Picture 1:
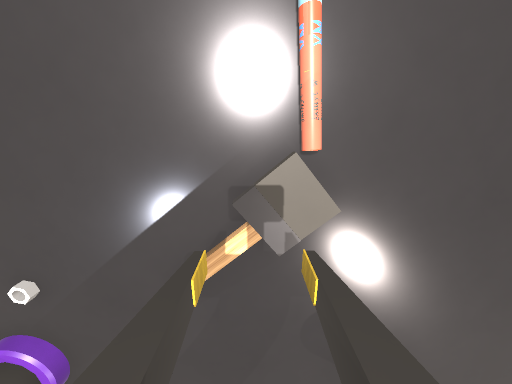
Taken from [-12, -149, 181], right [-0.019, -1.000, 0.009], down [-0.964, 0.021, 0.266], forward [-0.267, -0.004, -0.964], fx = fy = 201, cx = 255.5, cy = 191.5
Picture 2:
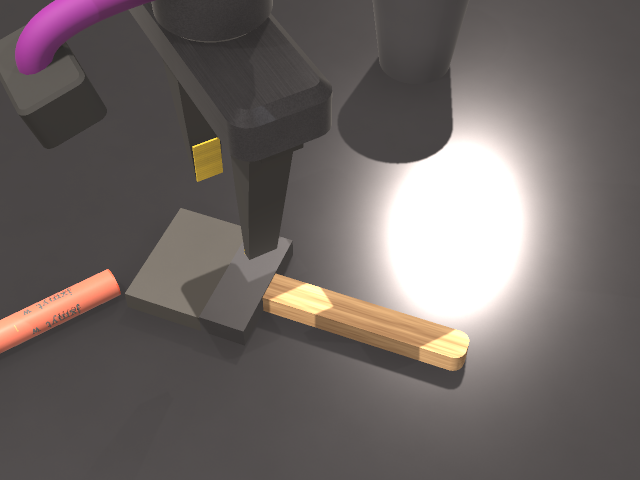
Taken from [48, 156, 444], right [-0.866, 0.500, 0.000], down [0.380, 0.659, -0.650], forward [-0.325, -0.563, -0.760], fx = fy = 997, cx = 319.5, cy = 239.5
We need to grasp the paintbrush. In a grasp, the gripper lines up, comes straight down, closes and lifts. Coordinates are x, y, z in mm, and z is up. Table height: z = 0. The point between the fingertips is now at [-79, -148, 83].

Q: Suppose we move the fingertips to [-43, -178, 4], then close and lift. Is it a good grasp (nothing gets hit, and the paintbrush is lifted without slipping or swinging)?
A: No

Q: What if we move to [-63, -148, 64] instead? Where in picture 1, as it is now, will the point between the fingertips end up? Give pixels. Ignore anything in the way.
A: [254, 220]

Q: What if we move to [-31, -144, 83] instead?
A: [245, 175]

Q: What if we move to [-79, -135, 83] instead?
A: [231, 261]

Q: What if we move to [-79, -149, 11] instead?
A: [256, 213]

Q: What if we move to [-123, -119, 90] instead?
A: [206, 333]

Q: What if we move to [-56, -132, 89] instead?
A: [222, 228]

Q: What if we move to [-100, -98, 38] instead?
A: [192, 251]

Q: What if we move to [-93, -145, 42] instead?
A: [251, 244]
